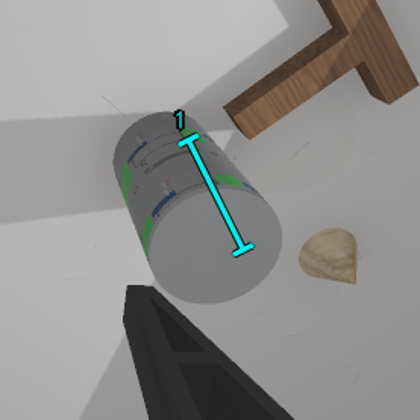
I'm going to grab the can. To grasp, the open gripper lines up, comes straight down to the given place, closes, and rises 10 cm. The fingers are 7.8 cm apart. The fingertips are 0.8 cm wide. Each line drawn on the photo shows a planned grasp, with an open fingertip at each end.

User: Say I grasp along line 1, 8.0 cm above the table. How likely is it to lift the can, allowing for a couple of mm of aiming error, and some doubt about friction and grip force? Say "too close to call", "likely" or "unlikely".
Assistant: likely
